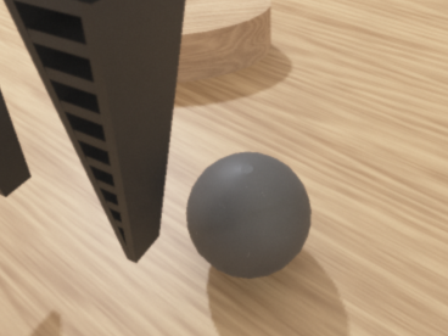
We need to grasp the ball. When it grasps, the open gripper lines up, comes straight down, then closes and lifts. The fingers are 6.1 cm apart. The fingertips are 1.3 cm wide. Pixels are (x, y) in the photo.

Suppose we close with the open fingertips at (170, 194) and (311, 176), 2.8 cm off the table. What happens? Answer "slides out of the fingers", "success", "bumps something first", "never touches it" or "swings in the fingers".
success
